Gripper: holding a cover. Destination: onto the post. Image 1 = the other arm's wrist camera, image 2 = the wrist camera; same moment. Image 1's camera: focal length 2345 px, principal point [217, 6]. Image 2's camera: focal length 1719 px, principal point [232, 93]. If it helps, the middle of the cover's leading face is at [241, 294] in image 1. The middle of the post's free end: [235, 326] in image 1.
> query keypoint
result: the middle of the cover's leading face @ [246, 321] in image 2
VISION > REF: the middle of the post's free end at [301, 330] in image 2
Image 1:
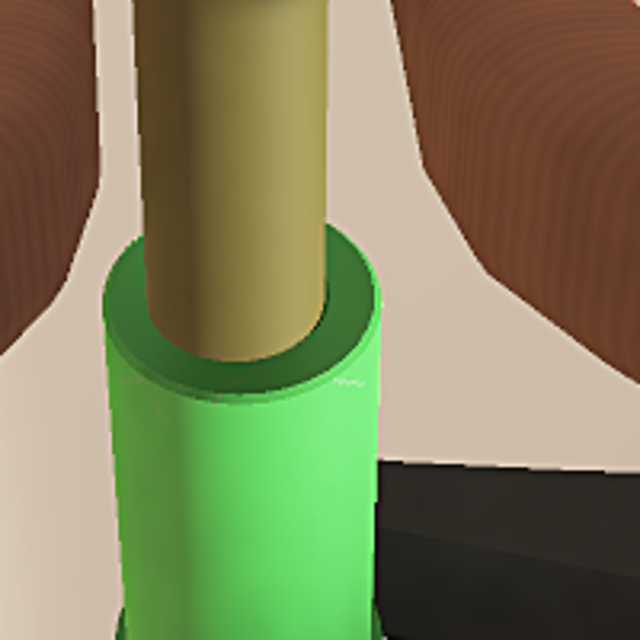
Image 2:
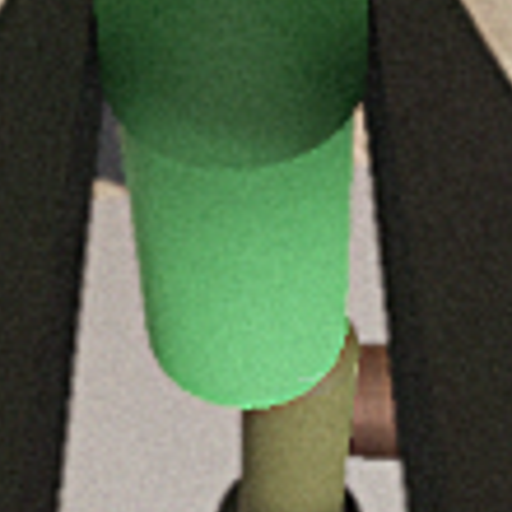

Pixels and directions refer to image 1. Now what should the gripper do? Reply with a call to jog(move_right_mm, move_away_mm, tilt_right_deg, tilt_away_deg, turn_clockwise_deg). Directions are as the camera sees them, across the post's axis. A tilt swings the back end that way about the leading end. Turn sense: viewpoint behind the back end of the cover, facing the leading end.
jog(-0.3, -3.4, 0, -2, 0)
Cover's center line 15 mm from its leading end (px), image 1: [246, 511]
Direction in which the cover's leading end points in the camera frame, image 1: [-0.02, -0.78, -0.62]
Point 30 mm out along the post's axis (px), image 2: [320, 10]
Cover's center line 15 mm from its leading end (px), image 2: [239, 178]
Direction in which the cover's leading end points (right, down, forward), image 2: [0.03, 0.63, 0.78]
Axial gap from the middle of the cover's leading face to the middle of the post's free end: 1.4 mm
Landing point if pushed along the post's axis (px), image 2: [245, 333]
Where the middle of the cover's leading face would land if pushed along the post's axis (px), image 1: [241, 270]
